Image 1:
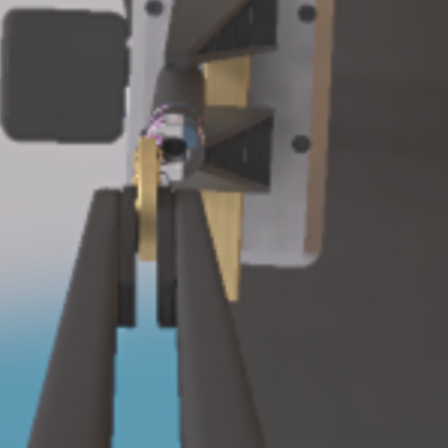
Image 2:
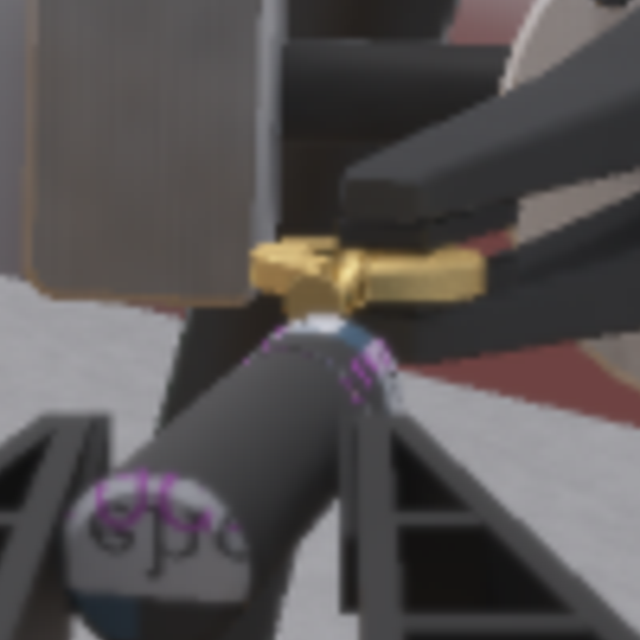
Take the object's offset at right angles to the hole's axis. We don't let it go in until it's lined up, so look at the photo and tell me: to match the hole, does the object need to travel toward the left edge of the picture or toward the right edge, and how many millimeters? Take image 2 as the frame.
Toward the right edge, 3 mm
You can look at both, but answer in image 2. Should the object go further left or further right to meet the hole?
right
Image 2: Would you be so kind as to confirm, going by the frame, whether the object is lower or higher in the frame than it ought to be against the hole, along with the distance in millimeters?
Higher, 4 mm
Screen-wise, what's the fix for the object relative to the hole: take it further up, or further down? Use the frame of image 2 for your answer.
Take it further down on the screen.
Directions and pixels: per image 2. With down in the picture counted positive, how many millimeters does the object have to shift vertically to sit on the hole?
4 mm
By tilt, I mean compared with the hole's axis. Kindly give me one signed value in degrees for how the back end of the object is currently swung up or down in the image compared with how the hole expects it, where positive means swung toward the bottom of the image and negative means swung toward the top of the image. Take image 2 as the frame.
+3°
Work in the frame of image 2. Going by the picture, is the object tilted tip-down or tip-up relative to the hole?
tip-up
